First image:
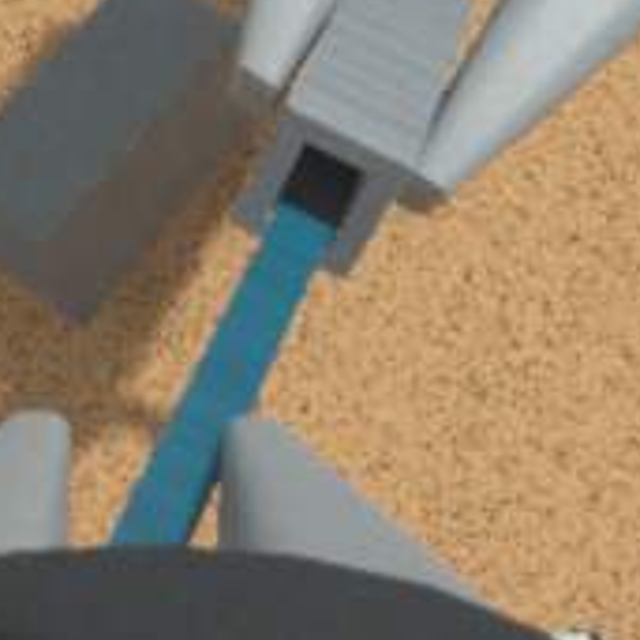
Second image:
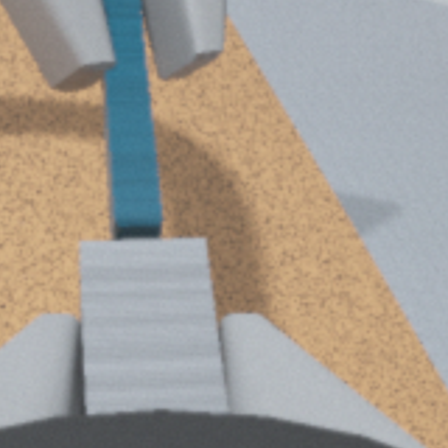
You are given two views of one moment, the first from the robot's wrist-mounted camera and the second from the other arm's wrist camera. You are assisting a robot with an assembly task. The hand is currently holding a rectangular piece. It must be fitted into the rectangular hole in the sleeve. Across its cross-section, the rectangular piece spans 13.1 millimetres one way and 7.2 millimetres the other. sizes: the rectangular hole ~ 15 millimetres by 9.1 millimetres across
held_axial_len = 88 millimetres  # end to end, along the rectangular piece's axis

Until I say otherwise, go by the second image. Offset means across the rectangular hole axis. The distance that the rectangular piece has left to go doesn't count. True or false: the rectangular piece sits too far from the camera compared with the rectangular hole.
True
